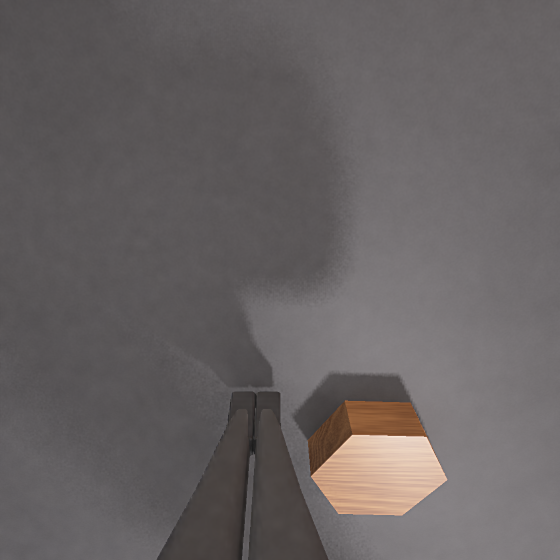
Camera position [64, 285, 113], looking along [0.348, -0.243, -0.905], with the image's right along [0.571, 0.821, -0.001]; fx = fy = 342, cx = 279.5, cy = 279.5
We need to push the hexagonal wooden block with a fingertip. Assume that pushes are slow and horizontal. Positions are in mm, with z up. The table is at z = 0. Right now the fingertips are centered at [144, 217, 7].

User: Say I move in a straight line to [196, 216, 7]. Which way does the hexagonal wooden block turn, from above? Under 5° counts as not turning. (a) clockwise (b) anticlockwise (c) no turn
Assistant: b

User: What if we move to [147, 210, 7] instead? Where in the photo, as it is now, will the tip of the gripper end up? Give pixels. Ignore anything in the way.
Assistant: [247, 411]
